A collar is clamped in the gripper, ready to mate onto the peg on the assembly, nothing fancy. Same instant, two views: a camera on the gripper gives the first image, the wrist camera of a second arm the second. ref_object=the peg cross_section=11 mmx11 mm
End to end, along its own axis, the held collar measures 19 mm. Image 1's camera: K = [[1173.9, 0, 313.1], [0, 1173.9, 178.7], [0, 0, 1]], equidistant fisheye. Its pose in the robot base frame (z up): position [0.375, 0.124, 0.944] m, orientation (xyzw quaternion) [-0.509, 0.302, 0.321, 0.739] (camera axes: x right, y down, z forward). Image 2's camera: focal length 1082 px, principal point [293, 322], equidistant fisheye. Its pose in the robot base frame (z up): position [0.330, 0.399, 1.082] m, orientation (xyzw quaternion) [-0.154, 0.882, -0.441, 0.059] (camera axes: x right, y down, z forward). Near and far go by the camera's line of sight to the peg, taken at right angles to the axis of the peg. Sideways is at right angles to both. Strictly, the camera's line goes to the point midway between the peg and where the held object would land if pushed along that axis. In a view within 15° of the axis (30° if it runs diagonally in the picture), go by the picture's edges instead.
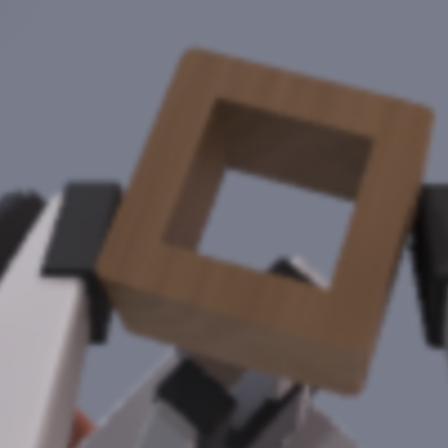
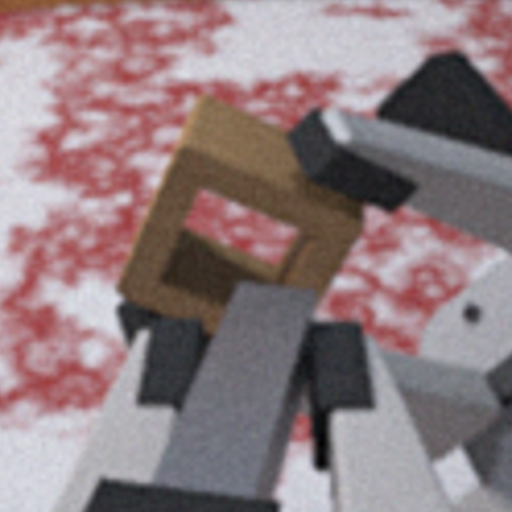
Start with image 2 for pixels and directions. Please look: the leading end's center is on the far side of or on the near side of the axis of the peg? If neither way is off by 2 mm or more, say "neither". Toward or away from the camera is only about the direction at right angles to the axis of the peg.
Far side

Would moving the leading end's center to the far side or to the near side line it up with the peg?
Near side
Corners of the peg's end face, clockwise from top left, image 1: [222, 282], [280, 332], [228, 390], [170, 339]
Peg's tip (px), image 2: [276, 320]
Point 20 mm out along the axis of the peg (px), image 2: [298, 259]
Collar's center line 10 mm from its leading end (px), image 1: [272, 220]

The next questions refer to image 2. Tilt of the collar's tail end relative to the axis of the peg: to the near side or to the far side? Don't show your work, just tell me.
Near side
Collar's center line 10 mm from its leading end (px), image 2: [242, 228]
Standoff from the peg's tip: 18.4 mm
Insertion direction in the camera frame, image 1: [-0.04, 0.32, 0.95]
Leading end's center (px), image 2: [234, 260]

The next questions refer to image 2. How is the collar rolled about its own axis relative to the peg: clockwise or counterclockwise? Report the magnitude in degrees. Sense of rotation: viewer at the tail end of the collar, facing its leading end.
24° counterclockwise
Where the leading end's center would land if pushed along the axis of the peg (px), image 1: [274, 287]

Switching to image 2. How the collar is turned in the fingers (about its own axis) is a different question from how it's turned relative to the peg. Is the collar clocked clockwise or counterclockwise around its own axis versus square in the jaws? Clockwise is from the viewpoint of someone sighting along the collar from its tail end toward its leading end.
Clockwise
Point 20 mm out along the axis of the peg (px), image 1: [220, 305]

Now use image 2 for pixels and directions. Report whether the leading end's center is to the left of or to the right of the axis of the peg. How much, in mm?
9.2 mm left

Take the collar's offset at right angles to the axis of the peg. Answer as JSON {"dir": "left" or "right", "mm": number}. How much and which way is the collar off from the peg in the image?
{"dir": "left", "mm": 9.2}
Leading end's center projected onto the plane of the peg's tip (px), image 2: [208, 316]
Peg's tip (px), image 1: [225, 336]
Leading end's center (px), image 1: [275, 253]

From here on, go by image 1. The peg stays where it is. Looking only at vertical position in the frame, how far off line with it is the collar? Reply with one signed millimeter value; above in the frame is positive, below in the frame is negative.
+7.2 mm

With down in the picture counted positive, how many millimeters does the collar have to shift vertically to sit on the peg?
7.2 mm

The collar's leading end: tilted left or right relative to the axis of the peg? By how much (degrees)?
3° right

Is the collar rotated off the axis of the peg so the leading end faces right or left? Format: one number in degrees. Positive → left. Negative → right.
-3

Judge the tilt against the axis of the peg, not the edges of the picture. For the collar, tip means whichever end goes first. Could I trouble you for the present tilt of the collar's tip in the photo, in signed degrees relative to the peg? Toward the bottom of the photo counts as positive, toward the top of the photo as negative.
+8°

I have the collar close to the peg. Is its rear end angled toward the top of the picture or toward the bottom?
Top

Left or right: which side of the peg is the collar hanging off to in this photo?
right

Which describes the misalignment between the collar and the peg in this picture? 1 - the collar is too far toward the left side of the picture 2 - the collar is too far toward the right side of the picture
2
